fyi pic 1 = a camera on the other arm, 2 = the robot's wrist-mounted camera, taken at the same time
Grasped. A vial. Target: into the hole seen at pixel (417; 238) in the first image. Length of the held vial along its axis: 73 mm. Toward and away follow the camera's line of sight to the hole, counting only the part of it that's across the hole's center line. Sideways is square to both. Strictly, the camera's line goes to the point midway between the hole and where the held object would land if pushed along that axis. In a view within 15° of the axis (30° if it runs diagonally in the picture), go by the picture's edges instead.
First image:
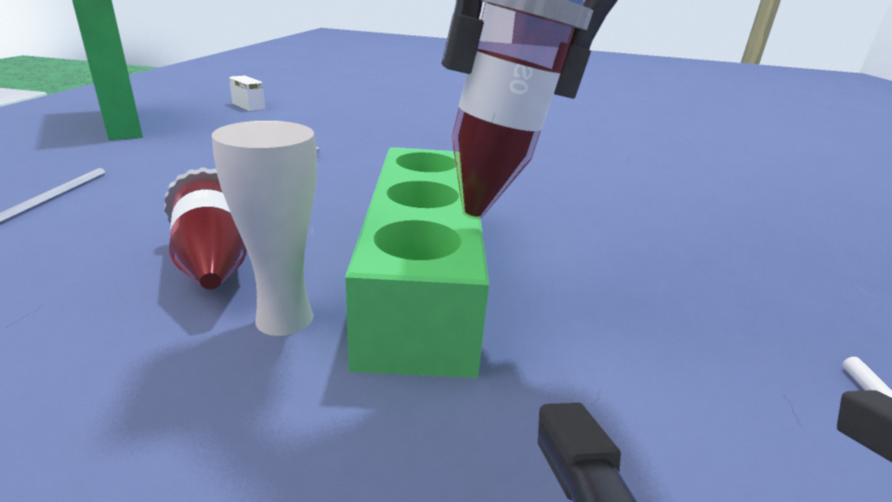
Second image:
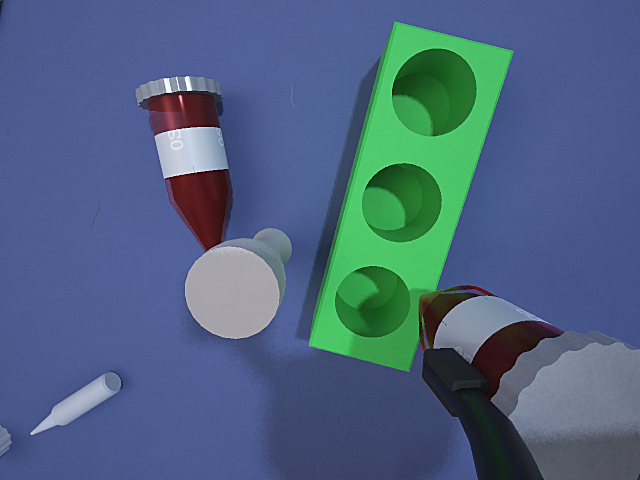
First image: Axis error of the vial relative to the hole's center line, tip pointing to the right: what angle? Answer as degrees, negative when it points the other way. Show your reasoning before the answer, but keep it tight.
Tip at (472, 215)
50 mm back along its center line: (512, 73)
If it were straight, that would be at (485, 70)
The difference has a component of 27.8 px to the right
At about 3.15 px/mm, that's 27.8 / 3.15 = 8.8 mm
Its back end leans asin(8.8 / 50) = 10° that way, so its tip points to the left
So: -10
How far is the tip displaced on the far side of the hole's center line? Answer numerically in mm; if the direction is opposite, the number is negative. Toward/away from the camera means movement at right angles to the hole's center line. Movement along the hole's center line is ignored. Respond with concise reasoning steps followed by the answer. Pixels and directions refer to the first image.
The first image: tip at (472, 215), hole at (417, 238)
The second image: tip at (427, 301), hole at (372, 302)
Let g be the gap along the axis, d the offset away from the first image's camera, and s the offset to the right in the first image
s ≈ 18.8 mm
In the first image it looks 9.2 mm out along the axis: 0.89 g + 0.46 d - 0.03 s = 9.2
In the second image it looks 4.9 mm out along the axis: 0.35 g - 0.79 d + 0.5 s = 4.9
Solving: g = 6.5 mm, d = 8.6 mm
So: +8.6
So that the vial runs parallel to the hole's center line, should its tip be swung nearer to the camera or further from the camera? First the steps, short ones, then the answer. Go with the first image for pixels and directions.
If it were straight, the vial would be seen about 66° from end-on
It's seen about 70° from end-on
Its back end leans 70 - 66 = 4° further from the camera, so its tip points nearer to the camera
So: further
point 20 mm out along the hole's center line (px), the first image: (419, 185)
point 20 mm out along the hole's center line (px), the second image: (377, 321)
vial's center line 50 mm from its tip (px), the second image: (511, 367)
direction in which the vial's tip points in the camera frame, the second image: [-0.13, -0.17, 0.98]
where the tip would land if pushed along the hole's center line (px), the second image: (423, 295)
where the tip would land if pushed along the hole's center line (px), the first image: (470, 231)
